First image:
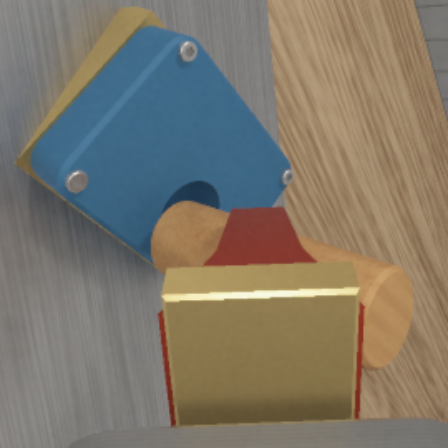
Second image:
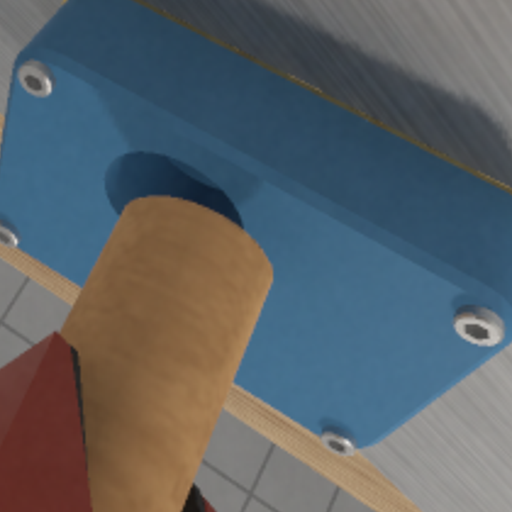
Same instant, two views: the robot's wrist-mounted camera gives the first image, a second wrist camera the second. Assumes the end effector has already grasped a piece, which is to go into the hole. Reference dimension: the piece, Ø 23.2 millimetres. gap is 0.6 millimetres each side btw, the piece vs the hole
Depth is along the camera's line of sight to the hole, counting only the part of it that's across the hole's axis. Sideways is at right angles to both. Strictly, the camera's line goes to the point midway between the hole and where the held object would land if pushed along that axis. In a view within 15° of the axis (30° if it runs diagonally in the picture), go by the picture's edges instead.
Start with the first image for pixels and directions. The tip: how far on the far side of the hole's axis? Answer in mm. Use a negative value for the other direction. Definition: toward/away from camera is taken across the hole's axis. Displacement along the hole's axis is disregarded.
-6.7
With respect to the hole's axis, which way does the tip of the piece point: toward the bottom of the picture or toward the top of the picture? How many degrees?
Down, 9°
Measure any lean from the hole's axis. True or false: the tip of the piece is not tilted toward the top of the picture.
True
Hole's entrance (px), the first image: [190, 216]
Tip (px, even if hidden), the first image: [179, 237]
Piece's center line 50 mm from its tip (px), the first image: [307, 287]
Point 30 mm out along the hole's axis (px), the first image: [251, 256]
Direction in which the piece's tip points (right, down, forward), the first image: [-0.73, -0.09, 0.68]
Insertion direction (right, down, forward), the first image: [-0.67, -0.26, 0.69]
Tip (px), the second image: [198, 240]
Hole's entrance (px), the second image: [171, 209]
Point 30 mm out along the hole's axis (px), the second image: [79, 361]
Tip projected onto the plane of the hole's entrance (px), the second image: [219, 202]
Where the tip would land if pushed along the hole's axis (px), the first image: [164, 227]
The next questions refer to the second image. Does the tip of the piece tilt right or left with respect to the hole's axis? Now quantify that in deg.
Left, 4°
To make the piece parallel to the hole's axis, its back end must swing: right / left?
Left
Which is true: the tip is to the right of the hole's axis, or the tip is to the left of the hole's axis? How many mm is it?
Right, 5.8 mm
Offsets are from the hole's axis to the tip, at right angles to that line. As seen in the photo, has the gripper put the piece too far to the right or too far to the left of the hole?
It has put it too far to the right.
